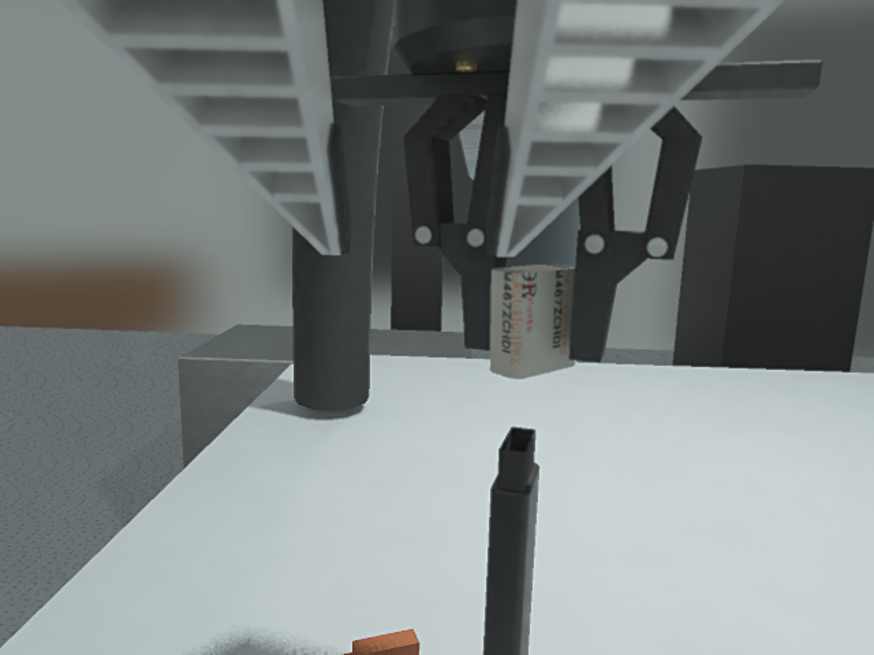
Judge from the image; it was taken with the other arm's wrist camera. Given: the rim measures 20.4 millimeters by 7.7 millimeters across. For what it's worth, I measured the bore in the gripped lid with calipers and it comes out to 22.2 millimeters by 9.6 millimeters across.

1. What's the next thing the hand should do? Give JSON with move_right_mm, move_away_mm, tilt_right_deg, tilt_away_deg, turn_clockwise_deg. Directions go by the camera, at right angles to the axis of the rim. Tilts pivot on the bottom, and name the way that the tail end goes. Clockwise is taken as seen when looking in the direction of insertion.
{"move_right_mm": -3.2, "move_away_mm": -1.3, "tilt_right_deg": 2, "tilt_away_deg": 0, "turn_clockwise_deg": -35}

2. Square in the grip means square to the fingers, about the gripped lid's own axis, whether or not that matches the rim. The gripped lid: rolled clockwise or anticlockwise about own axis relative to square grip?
clockwise

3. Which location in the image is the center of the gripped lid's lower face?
(533, 368)

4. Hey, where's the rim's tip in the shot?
(518, 439)

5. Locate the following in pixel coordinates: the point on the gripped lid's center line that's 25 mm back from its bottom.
(536, 280)

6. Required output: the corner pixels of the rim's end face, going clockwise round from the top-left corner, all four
(511, 426), (536, 429), (525, 454), (497, 450)

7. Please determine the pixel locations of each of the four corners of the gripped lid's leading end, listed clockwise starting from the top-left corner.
(484, 370), (547, 356), (581, 365), (517, 381)

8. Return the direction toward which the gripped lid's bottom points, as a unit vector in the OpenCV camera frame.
[0.00, 0.98, 0.20]

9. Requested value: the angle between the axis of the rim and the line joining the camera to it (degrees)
69°

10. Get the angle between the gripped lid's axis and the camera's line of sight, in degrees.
75°

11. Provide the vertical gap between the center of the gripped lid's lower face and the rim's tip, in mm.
21 mm

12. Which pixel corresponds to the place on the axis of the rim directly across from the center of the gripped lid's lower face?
(522, 368)

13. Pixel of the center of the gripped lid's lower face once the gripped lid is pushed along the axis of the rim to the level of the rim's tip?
(529, 438)

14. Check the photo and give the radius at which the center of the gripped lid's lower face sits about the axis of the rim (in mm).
3 mm
